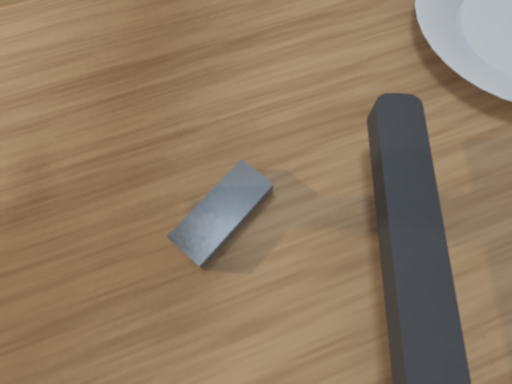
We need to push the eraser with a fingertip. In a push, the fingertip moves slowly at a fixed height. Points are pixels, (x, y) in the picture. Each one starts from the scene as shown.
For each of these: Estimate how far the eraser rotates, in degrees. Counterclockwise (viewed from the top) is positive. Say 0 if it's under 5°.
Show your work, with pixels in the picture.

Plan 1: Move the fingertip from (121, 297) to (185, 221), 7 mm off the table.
Center of mass: (222, 213)
Looking along the push, its line passes 12 mm left of the center of mass.
Pushing on the left turns it clockwise.
Answer: -16

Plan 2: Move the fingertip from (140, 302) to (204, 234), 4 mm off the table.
Center of mass: (222, 213)
The line of the push goes through the center of mass.
That leaves almost no lever to turn it.
Answer: 0

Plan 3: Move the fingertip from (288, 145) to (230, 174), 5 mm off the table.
Center of mass: (222, 213)
Looking along the push, its line passes 18 mm right of the center of mass.
Pushing on the right turns it counterclockwise.
Answer: 16

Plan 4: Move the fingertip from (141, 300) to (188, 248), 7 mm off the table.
Center of mass: (222, 213)
The line of the push goes through the center of mass.
That leaves almost no lever to turn it.
Answer: 0

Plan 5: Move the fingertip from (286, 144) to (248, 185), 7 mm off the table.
Center of mass: (222, 213)
The line of the push goes through the center of mass.
That leaves almost no lever to turn it.
Answer: 0
